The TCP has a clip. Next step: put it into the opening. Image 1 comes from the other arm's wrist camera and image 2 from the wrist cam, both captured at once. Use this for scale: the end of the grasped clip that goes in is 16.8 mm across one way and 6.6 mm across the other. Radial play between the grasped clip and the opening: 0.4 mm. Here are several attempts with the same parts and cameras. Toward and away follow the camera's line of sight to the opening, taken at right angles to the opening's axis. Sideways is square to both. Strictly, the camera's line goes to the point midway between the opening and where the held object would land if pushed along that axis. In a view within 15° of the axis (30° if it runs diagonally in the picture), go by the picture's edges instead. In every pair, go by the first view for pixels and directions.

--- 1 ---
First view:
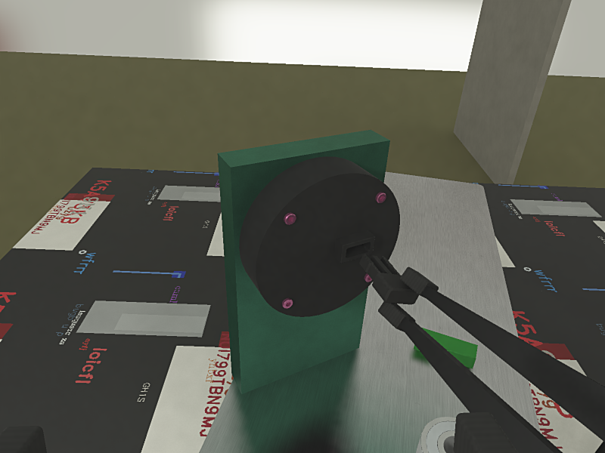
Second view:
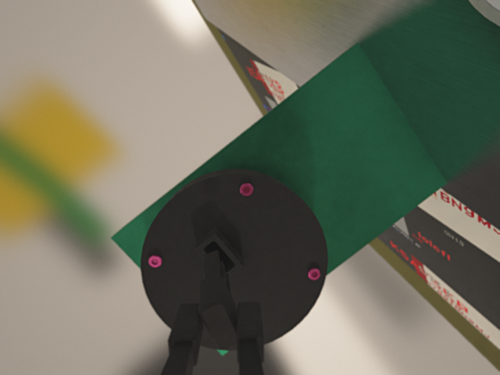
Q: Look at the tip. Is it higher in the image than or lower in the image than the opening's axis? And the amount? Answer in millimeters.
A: 1.2 mm higher

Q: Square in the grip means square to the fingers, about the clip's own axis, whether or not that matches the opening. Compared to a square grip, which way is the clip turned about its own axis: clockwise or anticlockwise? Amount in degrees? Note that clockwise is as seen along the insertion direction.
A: 18.2° anticlockwise
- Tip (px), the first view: [372, 259]
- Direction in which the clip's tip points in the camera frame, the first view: [-0.32, -0.48, 0.82]

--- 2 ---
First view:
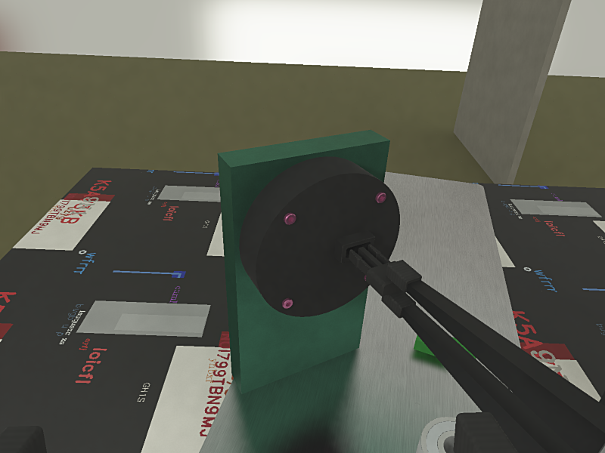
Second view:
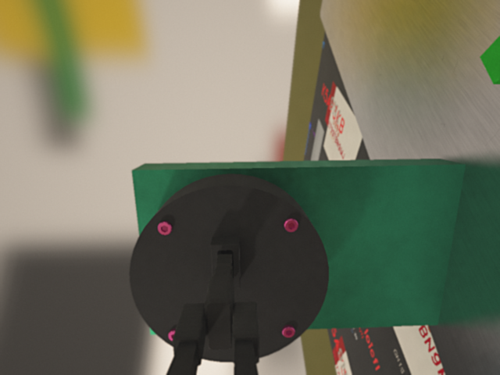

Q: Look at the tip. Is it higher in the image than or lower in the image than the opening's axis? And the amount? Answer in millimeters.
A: 0.0 mm

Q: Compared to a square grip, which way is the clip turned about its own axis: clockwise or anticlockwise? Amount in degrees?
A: 0.0°
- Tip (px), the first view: [359, 251]
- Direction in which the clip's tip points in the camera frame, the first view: [-0.47, -0.48, 0.74]

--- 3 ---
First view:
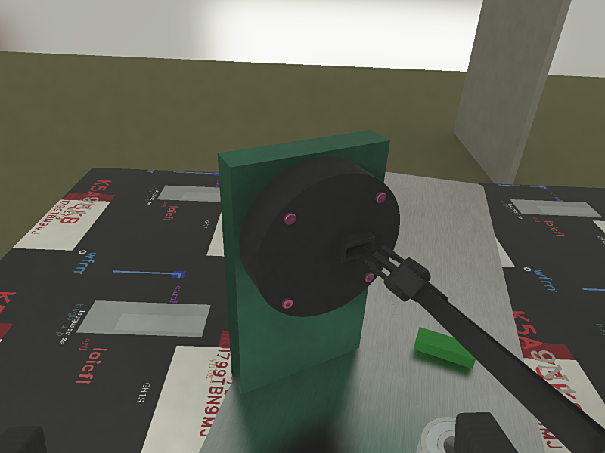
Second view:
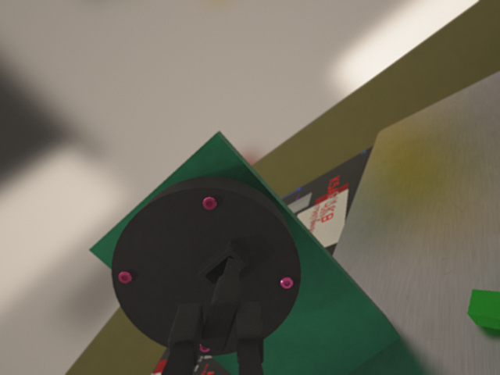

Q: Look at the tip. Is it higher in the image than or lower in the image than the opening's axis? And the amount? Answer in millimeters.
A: 4.3 mm higher

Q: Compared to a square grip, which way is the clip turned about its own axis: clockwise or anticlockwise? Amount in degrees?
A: 18.1° clockwise
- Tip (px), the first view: [375, 256]
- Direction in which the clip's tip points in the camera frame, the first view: [-0.47, -0.39, 0.79]

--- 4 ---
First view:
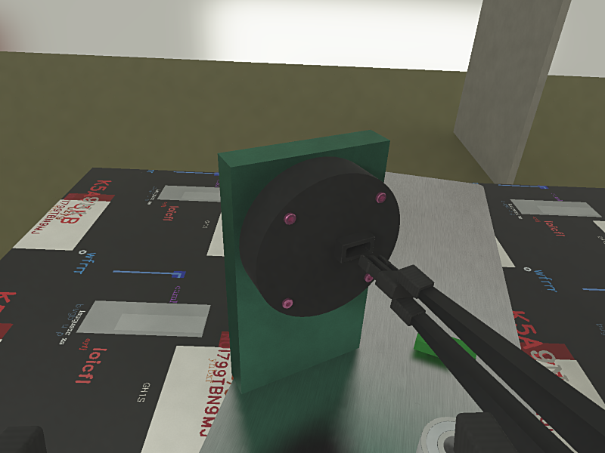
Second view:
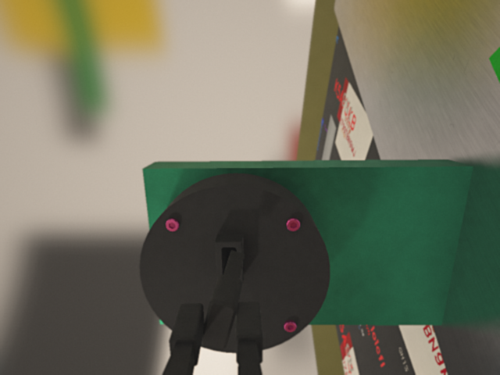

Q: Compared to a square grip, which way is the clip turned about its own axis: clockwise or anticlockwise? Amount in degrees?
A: 14.5° clockwise
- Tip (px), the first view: [369, 259]
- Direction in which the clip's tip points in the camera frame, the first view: [-0.44, -0.42, 0.80]

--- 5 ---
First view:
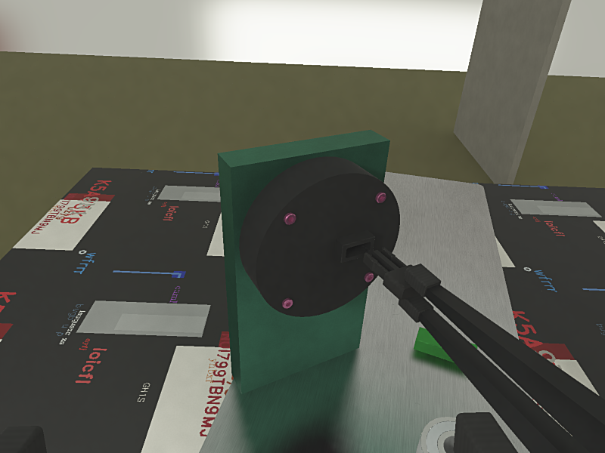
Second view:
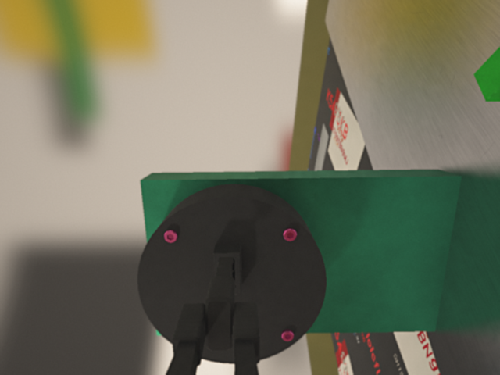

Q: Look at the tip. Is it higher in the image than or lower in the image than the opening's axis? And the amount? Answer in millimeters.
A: 4.2 mm higher

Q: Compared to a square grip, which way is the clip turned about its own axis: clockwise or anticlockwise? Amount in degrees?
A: 2.4° clockwise
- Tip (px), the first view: [373, 254]
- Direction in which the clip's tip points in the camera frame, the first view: [-0.51, -0.49, 0.71]
